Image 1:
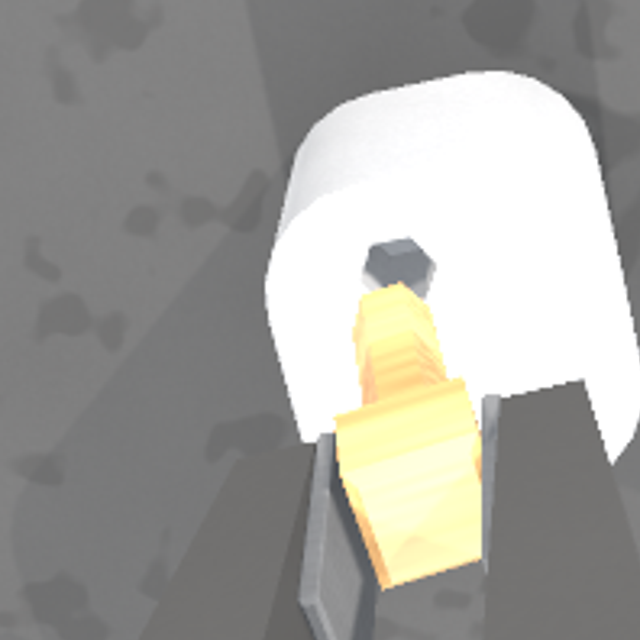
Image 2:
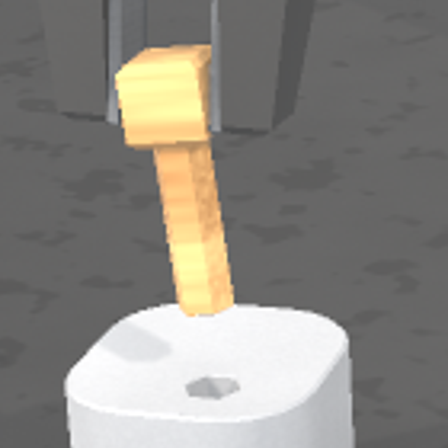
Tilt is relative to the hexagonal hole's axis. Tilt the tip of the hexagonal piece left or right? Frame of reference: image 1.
Right
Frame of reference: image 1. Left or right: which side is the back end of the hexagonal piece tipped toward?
Right
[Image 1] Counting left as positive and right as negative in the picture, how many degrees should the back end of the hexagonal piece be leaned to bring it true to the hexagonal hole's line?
7°
